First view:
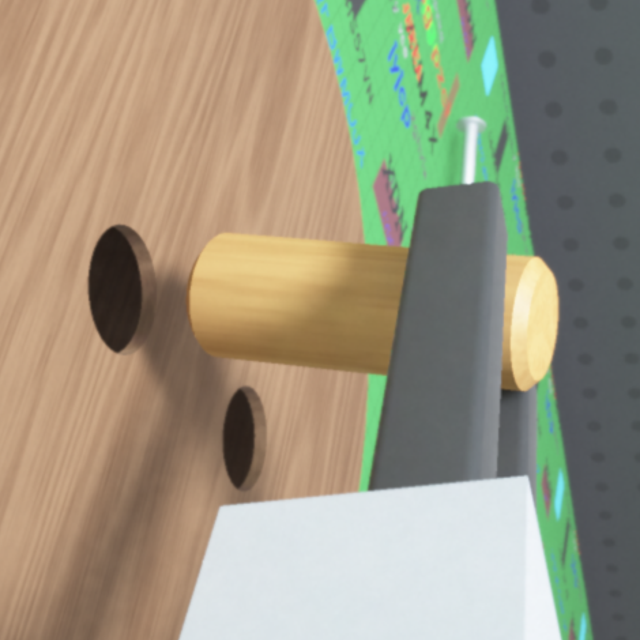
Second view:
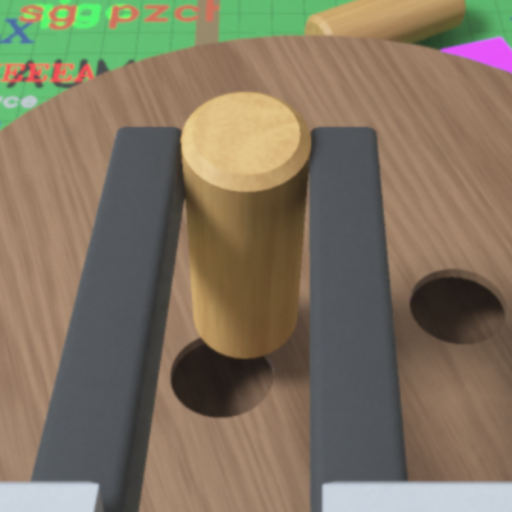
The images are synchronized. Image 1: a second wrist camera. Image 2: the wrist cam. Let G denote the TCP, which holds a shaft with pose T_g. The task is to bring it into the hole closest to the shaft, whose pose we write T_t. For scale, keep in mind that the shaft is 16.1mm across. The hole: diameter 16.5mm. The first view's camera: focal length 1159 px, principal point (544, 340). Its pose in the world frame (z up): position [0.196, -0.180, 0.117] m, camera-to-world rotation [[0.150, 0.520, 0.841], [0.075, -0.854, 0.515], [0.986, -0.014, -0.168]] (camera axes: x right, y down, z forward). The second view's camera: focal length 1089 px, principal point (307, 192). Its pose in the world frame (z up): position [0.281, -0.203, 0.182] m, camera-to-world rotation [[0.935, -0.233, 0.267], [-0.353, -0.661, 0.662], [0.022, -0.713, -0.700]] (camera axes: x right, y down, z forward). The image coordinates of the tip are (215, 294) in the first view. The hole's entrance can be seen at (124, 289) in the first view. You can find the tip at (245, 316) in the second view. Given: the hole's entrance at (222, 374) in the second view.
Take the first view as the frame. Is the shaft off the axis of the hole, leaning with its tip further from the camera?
yes
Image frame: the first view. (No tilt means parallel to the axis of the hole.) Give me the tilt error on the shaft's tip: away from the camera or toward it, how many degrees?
Away from the camera, 6°
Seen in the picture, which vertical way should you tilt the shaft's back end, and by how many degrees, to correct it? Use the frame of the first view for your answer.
Up, 6°
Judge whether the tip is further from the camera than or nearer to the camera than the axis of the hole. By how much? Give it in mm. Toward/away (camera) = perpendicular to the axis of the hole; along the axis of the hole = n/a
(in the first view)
5.3 mm further
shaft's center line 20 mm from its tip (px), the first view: (357, 307)
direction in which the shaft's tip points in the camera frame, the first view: [-0.96, -0.09, 0.26]
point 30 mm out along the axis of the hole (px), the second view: (215, 245)
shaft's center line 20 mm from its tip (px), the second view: (245, 243)
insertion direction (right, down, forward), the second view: [-0.02, 0.71, 0.70]
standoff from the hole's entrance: 9.6 mm
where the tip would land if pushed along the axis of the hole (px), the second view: (246, 354)
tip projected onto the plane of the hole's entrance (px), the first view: (145, 295)
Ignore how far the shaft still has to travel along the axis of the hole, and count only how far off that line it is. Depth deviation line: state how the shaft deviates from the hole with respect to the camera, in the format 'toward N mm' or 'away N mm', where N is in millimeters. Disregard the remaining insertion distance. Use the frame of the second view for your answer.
away 3.6 mm
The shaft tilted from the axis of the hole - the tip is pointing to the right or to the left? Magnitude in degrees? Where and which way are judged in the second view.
1 degree left
